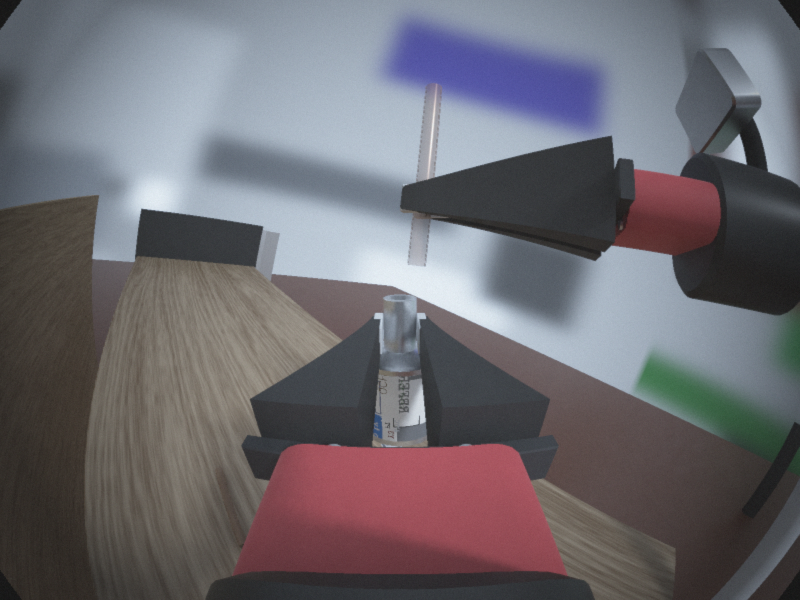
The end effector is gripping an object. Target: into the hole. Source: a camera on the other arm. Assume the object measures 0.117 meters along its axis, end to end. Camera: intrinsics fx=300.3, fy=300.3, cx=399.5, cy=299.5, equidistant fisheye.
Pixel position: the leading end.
(416, 265)
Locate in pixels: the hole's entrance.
(399, 297)
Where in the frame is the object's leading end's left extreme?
(407, 264)
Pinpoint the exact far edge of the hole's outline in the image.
(400, 295)
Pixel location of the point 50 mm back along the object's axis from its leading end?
(425, 180)
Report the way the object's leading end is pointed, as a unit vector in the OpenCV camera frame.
[-0.10, 0.99, 0.10]
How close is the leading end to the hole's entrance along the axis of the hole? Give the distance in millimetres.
19.1 mm
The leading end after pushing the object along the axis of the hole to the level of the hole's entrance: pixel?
(416, 298)
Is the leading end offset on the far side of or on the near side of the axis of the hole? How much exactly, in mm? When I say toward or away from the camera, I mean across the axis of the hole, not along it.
Can't tell exactly from this view: somewhere between 10.0 mm to the near side and 3.0 mm to the far side. A closer look or another angle would help.
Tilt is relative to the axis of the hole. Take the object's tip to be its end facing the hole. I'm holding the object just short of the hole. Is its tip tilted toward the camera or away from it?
Toward the camera.
